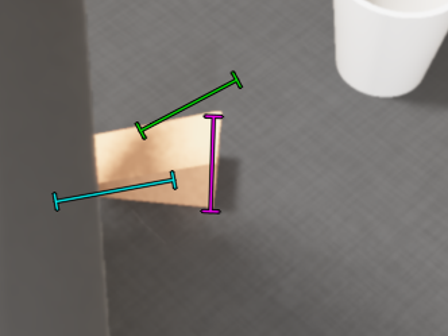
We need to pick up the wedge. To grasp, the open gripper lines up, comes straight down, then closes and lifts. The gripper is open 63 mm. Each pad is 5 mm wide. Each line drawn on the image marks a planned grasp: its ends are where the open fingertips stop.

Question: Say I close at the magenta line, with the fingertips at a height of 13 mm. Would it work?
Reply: Yes
